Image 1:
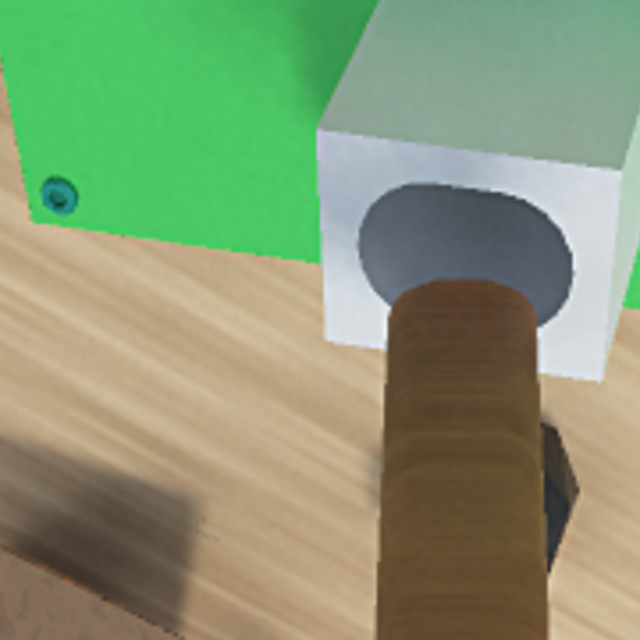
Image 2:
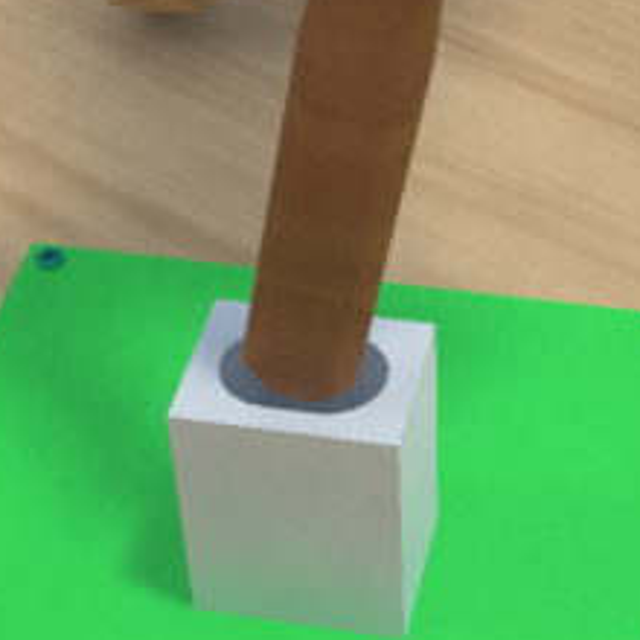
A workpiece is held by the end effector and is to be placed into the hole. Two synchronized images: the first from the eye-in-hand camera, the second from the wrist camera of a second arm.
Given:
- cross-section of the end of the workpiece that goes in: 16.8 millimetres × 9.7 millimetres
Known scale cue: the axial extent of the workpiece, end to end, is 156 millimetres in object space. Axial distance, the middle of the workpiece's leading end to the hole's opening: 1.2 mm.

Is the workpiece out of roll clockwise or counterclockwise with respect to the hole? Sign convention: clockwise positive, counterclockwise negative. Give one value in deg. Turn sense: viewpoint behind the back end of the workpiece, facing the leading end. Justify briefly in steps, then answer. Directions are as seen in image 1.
Across its leading end, its midline runs from (418, 301) to (506, 301)
Matched to the hole, that would run from (418, 301) to (506, 302)
So it's rolled about 1° counterclockwise
=> -1
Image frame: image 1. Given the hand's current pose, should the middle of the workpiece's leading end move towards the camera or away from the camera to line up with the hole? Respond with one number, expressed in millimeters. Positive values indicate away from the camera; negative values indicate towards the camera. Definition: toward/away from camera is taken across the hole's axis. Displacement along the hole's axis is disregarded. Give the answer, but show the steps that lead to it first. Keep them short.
Image 1: leading end at (462, 301), hole at (464, 261)
Image 2: leading end at (296, 383), hole at (303, 369)
Let g be the gap along the axis, d the offset away from image 1's camera, and s the offset to the right in image 1
s ≈ 1.3 mm
In image 1 it looks 4.1 mm out along the axis: 0.56 g + 0.83 d = 4.1
In image 2 it looks -1.8 mm out along the axis: 0.75 g - 0.55 d - 0.36 s = -1.8
Solving: g = 1.2 mm, d = 4.1 mm
=> -4.1
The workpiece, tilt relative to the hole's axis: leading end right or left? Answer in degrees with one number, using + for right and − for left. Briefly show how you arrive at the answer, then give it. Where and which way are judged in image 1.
Leading end at (462, 301)
50 mm back along its center line: (462, 611)
If it were straight, that would be at (354, 599)
The difference has a component of 105.3 px right
At about 10.35 px/mm, that's 105.3 / 10.35 = 10.2 mm
Its back end leans asin(10.2 / 50) = 12° that way, so its leading end points left
=> -12
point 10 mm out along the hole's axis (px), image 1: (445, 313)
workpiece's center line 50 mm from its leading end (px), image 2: (355, 96)
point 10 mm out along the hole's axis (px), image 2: (299, 315)
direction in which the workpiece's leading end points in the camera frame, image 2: [-0.16, 0.64, 0.75]
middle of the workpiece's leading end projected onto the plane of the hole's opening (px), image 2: (296, 389)
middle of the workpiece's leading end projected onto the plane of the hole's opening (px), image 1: (464, 295)
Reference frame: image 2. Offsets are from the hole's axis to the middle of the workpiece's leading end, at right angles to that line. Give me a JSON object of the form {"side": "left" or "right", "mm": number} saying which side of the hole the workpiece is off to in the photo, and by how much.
{"side": "left", "mm": 1.2}
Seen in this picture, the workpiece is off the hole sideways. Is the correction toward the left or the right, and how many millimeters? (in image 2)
Toward the right, 1.2 mm
